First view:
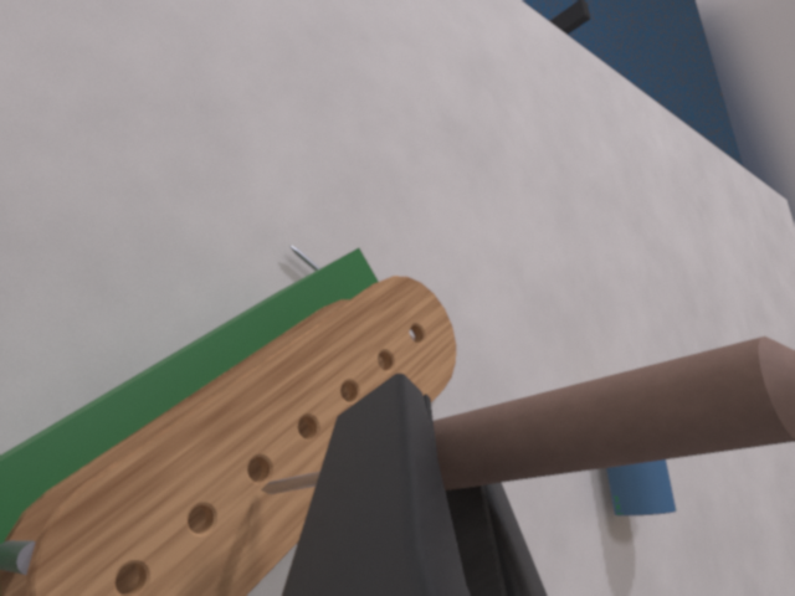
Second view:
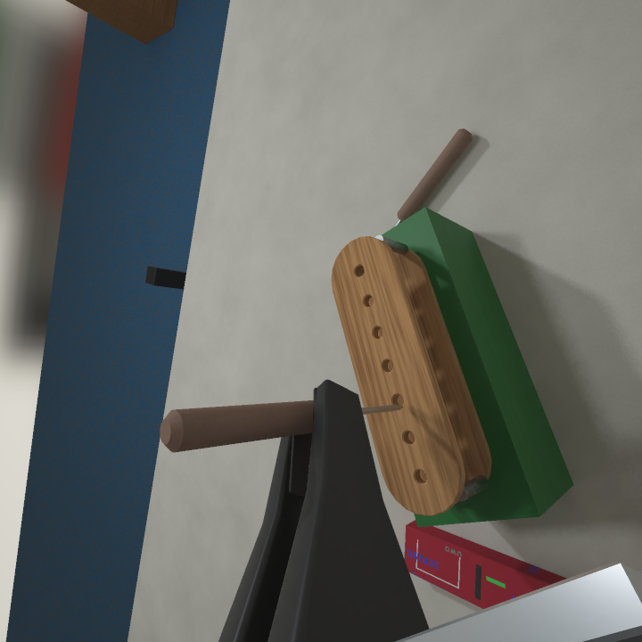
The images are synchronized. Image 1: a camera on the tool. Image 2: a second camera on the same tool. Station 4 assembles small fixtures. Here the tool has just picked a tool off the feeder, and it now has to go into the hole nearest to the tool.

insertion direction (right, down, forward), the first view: [-0.67, 0.27, 0.69]
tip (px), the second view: [403, 406]
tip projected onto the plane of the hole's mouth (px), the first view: [257, 490]
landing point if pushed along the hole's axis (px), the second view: [405, 406]
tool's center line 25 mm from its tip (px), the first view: [338, 474]
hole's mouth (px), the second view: [397, 401]
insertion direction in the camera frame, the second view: [0.68, 0.06, 0.73]
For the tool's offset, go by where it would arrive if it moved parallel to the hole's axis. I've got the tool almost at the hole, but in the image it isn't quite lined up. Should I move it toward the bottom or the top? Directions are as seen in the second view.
top
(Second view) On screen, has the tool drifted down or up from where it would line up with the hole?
Down
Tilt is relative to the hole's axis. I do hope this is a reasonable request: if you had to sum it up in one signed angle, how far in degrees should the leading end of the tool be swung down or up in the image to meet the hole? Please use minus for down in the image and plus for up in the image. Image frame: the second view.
+2°
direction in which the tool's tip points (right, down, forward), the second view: [0.71, 0.08, 0.70]
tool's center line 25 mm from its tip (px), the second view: [361, 411]
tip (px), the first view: [261, 489]
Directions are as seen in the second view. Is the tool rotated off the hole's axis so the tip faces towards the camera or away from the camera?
towards
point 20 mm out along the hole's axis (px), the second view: [367, 405]
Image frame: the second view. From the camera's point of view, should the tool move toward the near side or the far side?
Toward the far side.
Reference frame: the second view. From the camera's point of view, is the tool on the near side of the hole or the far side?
The near side.
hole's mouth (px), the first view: [260, 469]
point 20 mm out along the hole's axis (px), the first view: [316, 460]
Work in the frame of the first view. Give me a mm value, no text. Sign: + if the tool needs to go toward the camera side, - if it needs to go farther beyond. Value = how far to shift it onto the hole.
-0.9
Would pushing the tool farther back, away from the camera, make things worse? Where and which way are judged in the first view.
No
